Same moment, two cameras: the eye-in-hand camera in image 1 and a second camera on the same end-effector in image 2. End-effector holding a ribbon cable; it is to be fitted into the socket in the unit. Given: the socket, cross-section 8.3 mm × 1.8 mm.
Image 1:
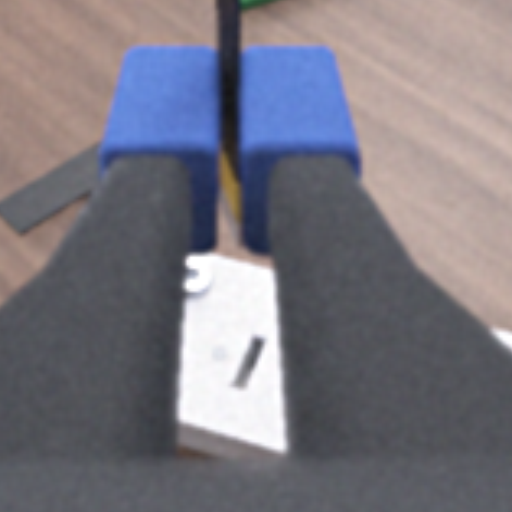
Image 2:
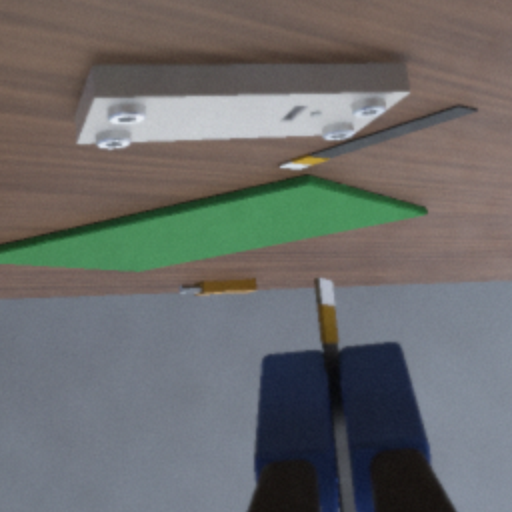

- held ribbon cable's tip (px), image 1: (231, 223)
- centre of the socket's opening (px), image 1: (249, 362)
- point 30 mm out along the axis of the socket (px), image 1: (243, 195)
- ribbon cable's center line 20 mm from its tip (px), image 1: (229, 91)
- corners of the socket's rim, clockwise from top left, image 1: (253, 335), (266, 338), (244, 390), (230, 386)
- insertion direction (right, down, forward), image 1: [0.03, 0.78, 0.62]
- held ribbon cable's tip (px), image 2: (323, 279)
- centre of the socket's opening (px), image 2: (294, 113)
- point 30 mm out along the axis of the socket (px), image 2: (316, 288)
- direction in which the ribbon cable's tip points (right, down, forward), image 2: [-0.11, -0.96, 0.26]
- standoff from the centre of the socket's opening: 29.1 mm
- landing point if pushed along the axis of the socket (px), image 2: (301, 107)
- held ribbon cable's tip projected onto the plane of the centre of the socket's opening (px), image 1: (238, 384)
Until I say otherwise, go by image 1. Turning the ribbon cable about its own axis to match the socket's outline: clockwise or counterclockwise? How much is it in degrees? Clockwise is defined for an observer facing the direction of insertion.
clockwise, 36.3 degrees
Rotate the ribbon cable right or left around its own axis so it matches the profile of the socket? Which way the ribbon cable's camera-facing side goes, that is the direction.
left
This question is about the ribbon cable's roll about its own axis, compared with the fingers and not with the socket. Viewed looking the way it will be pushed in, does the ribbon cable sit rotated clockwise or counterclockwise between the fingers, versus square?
counterclockwise
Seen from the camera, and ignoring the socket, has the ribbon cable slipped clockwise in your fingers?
No
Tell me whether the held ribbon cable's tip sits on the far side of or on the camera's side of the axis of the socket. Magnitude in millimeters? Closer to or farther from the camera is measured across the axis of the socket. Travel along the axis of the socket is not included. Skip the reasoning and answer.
camera's side, 3.3 mm
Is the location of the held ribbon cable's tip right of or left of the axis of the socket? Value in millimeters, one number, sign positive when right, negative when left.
-1.4
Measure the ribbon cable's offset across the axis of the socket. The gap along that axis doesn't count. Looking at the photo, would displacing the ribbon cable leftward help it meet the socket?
No
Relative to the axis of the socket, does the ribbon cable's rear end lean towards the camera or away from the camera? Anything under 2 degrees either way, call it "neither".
neither
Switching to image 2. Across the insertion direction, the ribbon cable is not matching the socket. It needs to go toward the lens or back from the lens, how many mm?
Back from the lens, 3.4 mm.
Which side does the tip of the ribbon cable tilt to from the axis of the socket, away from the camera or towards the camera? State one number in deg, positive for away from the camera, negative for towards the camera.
0.8
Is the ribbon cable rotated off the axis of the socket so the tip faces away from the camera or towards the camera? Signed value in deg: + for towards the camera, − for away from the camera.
-0.8
